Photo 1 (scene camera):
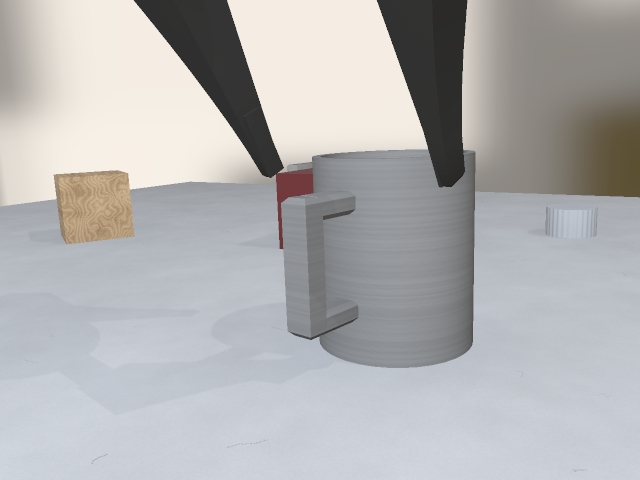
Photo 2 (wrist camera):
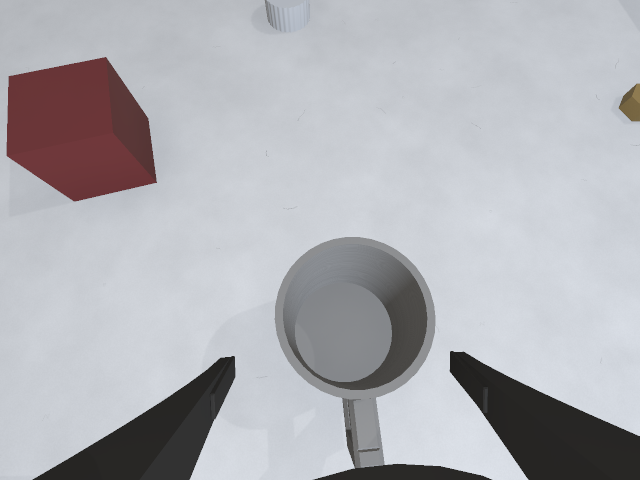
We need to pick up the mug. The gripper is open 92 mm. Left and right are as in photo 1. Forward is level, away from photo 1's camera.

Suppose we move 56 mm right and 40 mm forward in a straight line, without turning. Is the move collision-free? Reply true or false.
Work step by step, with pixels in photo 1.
Path of the gripper's tip: [350, 176] to [463, 165]
Height above the table: 74 mm to 74 mm
Nothing is in the way.
Answer: true
